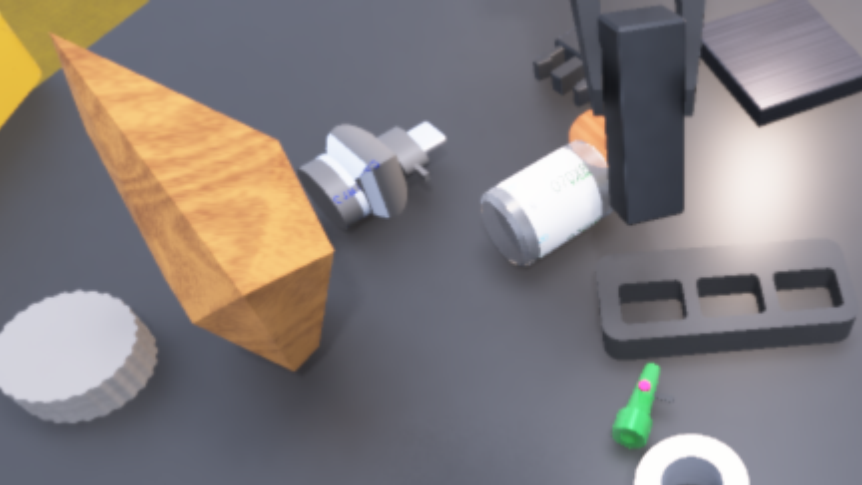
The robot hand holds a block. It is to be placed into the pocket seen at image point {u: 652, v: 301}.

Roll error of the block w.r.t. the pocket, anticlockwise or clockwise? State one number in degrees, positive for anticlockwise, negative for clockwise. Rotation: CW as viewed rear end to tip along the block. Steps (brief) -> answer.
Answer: Across its tip, its midline runs from [620, 216] to [672, 205]
Matched to the pocket, that would run from [618, 212] to [674, 208]
So it's rolled about 17° anticlockwise
Answer: 17

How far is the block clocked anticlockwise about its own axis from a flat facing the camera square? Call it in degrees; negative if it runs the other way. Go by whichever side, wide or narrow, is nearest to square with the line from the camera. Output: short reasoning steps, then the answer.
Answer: Across its tip, its midline runs from [620, 216] to [672, 205]
Square to the camera, that would run from [618, 211] to [675, 210]
So it's rolled about 23° anticlockwise
Answer: 23

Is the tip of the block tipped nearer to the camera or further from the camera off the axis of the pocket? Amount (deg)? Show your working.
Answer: If it were straight, the block would be seen about 48° from end-on
It's seen about 65° from end-on
Its rear end leans 65 - 48 = 17° further from the camera, so its tip points nearer to the camera
Answer: nearer, 17°

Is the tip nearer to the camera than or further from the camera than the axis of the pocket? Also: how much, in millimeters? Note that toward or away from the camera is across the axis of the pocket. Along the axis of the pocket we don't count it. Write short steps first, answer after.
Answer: Tip at [646, 210], pocket at [652, 301]
Gap along the axis ≈ 30.6 mm
Pushed straight in, it lands at [646, 277]
Its miss has a component of 24.3 px further from the camera
Scale that way ≈ 2.07 px/mm
Offset = 24.3 / 2.07 = 11.7 mm
Answer: further, 11.7 mm

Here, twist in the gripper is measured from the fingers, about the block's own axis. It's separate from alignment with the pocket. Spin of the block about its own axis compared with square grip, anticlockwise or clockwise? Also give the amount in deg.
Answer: anticlockwise, 21°

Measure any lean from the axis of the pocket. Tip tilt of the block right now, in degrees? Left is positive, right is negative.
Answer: -2°
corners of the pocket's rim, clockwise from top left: [617, 284], [681, 279], [688, 319], [622, 324]
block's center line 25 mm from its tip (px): [644, 132]
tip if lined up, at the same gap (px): [653, 236]
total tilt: 17°
